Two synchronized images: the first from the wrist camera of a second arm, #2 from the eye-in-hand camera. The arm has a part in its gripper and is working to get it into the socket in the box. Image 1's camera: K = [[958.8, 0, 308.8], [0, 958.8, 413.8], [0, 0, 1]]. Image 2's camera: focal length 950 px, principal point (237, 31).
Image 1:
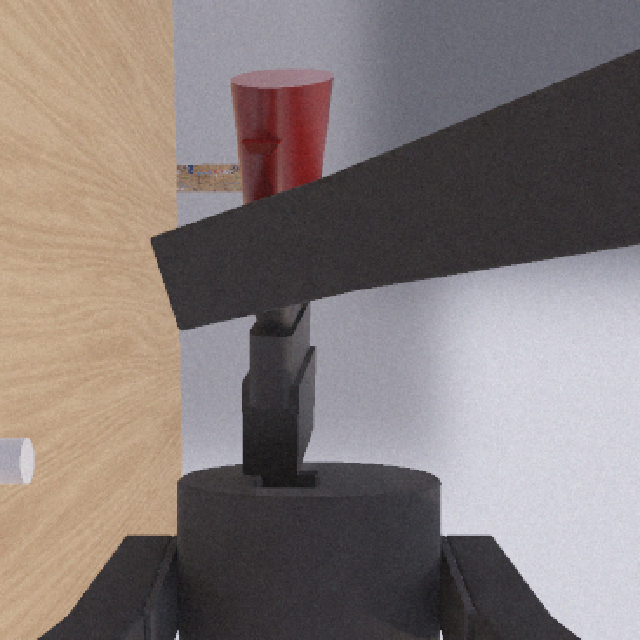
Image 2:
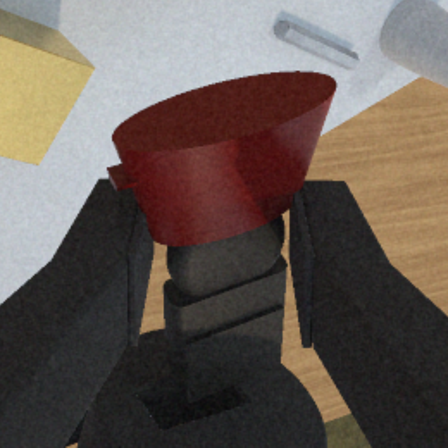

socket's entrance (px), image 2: (193, 395)
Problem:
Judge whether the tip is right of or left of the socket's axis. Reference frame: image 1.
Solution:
left
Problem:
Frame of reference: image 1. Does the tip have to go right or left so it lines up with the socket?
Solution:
right
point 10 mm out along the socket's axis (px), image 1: (286, 407)
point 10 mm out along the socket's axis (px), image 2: (210, 345)
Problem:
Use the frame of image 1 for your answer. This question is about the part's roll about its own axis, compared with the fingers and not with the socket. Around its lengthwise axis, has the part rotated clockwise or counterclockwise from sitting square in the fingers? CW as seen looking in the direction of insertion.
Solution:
counterclockwise
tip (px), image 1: (279, 453)
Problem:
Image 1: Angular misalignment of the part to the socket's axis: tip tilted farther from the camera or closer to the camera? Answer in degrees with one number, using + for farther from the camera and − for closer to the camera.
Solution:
20
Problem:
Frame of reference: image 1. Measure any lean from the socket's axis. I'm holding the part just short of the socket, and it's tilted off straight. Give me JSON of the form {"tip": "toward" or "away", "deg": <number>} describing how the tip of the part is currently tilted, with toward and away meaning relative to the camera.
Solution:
{"tip": "away", "deg": 20}
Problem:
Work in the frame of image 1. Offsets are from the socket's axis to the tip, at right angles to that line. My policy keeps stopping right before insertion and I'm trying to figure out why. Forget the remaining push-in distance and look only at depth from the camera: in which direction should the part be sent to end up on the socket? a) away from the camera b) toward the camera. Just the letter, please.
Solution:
b
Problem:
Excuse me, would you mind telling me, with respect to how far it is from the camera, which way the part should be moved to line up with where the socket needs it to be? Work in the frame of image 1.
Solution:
Nearer the camera
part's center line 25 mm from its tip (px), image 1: (281, 288)
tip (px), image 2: (224, 367)
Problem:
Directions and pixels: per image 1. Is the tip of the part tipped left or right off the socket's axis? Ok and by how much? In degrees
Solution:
1° left
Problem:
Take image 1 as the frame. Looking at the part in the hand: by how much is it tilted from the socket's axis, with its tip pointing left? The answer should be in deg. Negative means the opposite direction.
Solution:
1
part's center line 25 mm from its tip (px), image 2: (226, 257)
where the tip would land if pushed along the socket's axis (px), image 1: (279, 472)
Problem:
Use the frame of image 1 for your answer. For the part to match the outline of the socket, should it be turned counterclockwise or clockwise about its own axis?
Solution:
counterclockwise
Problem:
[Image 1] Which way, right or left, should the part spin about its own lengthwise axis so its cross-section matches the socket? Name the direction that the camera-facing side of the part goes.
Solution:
right
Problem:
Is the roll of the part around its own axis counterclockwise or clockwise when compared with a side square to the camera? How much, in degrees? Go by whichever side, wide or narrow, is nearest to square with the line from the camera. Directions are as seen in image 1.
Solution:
10° clockwise
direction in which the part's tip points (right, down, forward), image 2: [-0.02, 0.84, 0.54]
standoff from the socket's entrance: 2.9 mm
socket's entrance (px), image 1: (287, 478)
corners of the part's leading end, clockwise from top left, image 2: (171, 367), (257, 334), (277, 367), (189, 403)
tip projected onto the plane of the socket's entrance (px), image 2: (219, 381)
